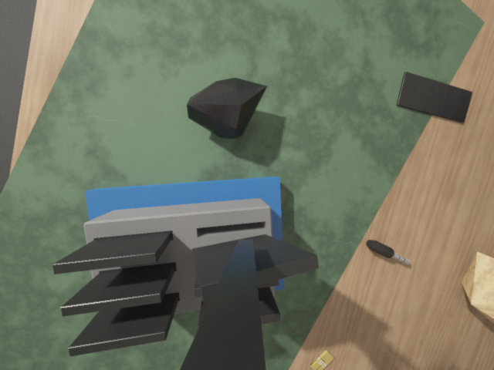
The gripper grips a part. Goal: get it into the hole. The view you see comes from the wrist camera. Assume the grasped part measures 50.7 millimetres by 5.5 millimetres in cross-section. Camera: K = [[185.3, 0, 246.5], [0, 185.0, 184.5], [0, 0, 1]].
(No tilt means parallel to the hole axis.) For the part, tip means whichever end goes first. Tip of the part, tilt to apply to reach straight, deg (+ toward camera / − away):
9°
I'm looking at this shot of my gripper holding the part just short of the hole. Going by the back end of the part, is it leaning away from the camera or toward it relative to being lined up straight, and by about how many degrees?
Toward the camera, 9°
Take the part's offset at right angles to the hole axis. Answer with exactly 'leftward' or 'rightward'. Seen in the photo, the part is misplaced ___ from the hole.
leftward
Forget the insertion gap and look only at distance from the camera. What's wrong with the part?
Too far from the camera.
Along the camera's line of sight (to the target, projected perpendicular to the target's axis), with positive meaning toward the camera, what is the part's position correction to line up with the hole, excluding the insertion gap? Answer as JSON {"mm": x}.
{"mm": 4.9}
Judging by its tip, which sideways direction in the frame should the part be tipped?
Right
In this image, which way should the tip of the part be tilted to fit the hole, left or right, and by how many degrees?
Right, 13 degrees
